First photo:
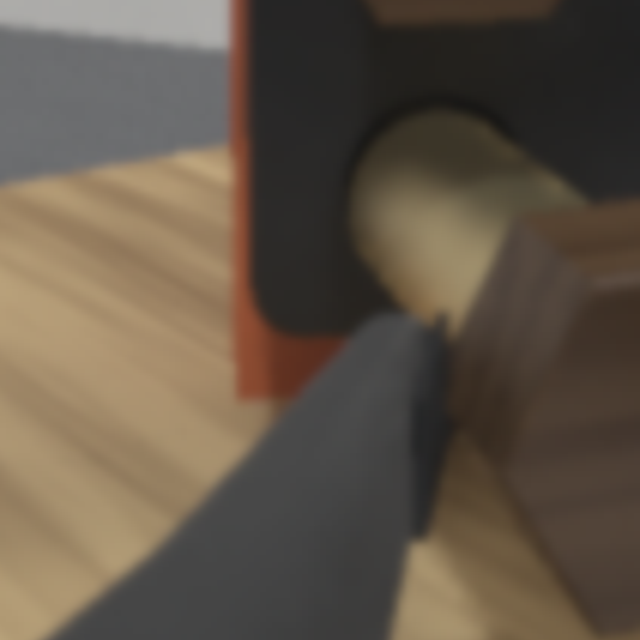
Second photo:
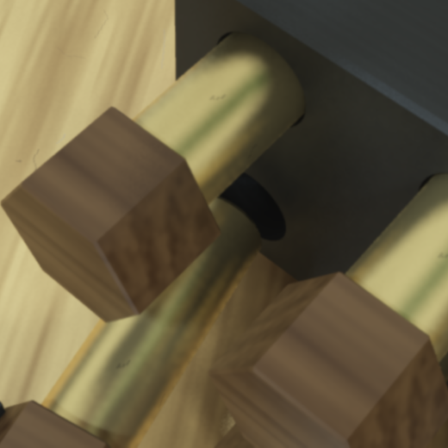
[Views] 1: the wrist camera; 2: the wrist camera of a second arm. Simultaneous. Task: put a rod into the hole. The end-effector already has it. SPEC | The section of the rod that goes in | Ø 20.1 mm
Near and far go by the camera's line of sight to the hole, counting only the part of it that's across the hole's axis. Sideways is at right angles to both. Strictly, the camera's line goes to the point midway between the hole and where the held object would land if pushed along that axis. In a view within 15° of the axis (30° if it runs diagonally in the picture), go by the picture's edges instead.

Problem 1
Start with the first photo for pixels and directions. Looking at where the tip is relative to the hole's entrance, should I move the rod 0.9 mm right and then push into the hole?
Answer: Not yet. Tilt the rod's tail end 11° left, pivoting on its tip. Then make that move, and guide it straight in.
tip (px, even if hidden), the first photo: (432, 197)
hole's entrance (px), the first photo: (436, 185)
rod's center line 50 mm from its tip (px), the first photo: (574, 333)
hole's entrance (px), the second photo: (247, 203)
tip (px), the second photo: (223, 220)
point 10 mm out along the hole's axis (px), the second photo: (218, 232)
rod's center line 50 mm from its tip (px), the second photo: (98, 411)
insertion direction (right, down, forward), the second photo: [0.65, -0.63, 0.43]
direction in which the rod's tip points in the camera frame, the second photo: [0.49, -0.73, 0.48]
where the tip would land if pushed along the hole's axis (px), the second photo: (244, 200)
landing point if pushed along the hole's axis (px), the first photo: (428, 182)
